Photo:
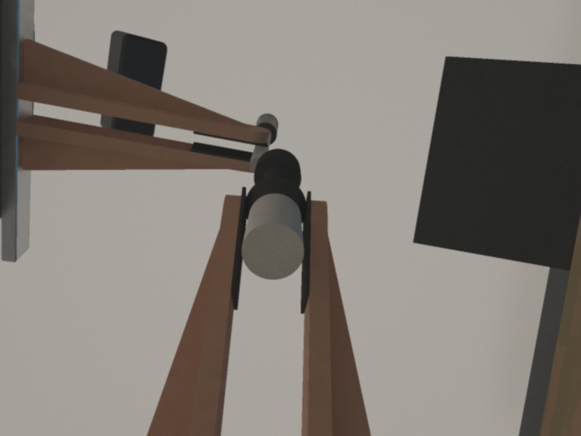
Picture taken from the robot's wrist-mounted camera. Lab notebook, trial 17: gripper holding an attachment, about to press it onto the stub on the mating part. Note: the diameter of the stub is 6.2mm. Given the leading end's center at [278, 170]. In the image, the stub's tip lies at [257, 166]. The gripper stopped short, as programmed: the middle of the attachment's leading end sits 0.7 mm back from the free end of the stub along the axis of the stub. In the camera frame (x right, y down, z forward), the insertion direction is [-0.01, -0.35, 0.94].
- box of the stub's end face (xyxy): [249, 157, 266, 174]
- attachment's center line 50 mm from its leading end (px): [274, 218]
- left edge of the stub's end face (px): [249, 166]
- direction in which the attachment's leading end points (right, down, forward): [-0.01, -0.35, 0.94]
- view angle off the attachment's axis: 15°
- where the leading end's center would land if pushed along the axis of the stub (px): [278, 170]
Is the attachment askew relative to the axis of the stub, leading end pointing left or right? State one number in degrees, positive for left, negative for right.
0
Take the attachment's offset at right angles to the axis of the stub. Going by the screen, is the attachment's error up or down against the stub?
The error is down on the screen.
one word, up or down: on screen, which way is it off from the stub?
down
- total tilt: 0°
